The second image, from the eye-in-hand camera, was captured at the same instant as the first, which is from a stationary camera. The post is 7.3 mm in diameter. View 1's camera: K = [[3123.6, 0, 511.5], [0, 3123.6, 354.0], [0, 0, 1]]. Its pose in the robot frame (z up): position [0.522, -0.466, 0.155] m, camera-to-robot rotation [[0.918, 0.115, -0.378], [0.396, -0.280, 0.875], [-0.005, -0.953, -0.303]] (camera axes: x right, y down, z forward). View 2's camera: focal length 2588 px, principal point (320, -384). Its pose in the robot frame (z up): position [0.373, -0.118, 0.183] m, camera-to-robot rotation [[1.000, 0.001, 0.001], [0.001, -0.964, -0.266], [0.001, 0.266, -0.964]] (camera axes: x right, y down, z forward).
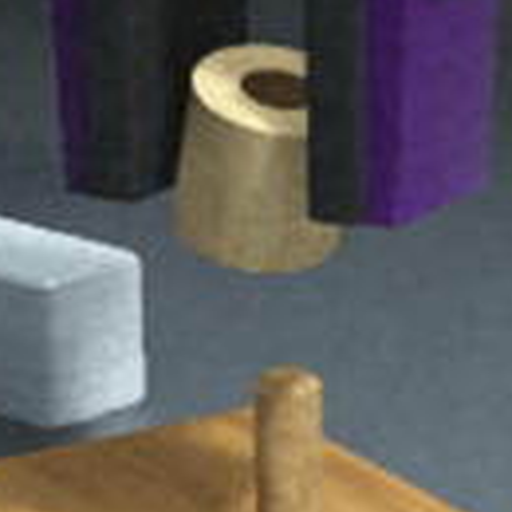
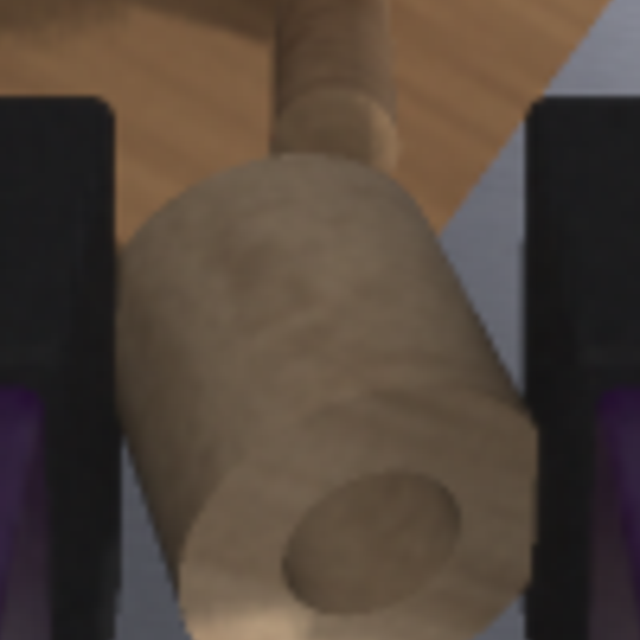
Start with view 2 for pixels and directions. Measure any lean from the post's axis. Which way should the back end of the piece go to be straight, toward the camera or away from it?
Toward the camera, by 10°.
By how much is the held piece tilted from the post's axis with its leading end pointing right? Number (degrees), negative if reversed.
-17
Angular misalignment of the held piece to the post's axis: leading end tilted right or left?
Left
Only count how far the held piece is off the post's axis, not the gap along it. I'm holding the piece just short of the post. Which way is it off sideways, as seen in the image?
Left.
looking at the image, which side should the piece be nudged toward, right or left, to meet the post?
right
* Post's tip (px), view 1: (286, 372)
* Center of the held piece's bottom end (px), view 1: (254, 227)
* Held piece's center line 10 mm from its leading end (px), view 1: (269, 146)
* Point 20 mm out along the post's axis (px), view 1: (280, 190)
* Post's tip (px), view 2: (334, 159)
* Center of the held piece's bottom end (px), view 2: (266, 297)
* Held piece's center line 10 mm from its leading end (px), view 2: (326, 436)
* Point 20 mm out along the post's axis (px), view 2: (337, 354)
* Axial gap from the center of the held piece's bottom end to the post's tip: 16 mm
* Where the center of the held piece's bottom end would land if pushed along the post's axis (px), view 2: (271, 151)
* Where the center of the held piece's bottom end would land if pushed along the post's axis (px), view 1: (259, 367)
